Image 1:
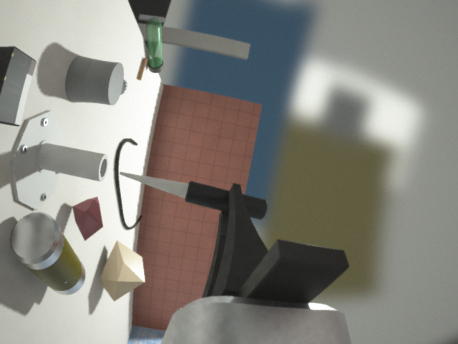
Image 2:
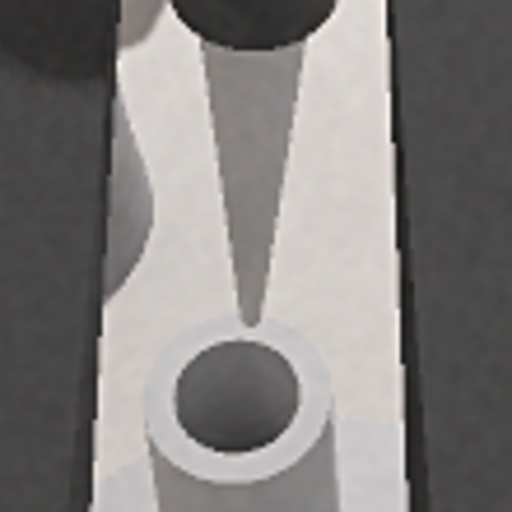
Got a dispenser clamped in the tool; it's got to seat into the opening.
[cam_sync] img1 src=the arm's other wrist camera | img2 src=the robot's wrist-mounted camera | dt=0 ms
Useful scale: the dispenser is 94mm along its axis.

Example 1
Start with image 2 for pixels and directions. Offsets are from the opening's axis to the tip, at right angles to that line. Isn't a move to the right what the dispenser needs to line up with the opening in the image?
No

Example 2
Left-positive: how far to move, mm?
2.1 mm

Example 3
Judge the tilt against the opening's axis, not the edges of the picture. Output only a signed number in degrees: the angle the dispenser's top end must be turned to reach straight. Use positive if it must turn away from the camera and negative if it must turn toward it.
2

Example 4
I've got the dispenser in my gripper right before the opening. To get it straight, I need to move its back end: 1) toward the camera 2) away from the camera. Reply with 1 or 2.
2

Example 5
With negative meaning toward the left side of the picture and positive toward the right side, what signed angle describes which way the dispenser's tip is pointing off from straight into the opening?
-4°
